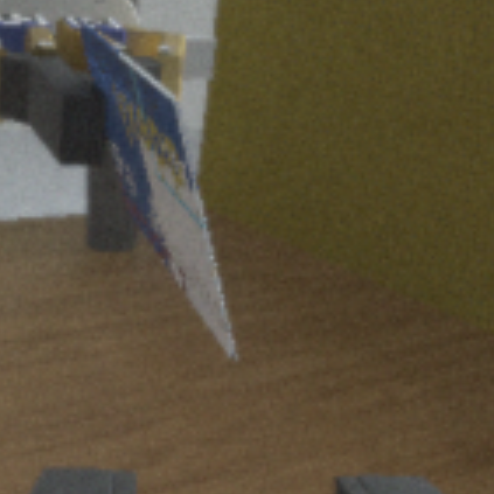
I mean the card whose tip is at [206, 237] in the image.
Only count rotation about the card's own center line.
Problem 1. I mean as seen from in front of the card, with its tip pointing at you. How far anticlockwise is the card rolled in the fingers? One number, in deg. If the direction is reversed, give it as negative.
18
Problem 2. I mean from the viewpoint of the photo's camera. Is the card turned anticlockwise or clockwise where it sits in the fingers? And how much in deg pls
18° anticlockwise
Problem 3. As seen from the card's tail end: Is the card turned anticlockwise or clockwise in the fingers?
clockwise
